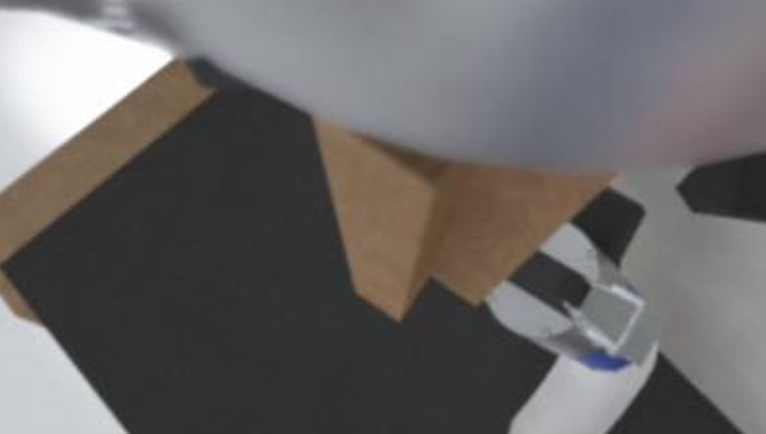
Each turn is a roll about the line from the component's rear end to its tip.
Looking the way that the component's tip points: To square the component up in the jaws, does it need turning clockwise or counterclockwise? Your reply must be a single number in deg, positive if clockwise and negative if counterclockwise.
-31
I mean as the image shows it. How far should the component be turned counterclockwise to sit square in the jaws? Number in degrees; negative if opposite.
31
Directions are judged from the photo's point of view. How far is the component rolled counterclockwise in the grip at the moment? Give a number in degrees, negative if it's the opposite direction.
-31
